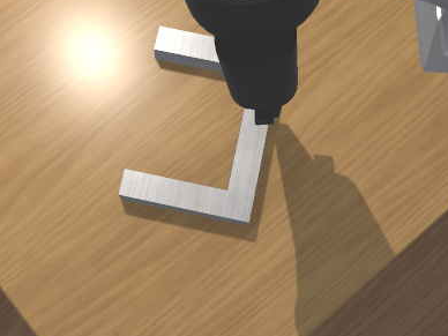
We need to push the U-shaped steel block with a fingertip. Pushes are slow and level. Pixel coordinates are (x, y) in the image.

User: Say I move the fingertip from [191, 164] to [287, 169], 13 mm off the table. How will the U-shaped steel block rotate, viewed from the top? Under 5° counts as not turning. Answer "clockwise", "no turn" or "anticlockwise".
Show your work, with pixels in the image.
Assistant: In the image, it goes mostly right.
The center of mass is at [218, 127].
The push's line passes below the center of mass.
Pushing right, below the center of mass, turns it counterclockwise.
Answer: anticlockwise
